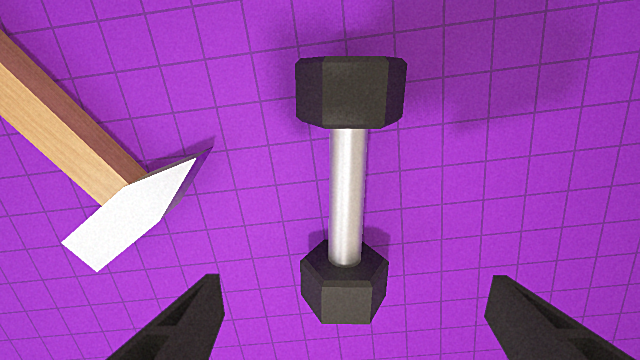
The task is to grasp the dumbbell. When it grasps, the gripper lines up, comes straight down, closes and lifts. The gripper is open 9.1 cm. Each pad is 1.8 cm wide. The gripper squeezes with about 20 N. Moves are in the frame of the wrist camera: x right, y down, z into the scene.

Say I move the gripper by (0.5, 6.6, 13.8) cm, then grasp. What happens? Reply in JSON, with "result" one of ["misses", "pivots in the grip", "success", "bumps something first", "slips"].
{"result": "misses"}

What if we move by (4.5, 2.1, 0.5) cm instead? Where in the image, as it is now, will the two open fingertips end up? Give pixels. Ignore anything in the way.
(351, 347) and (606, 350)
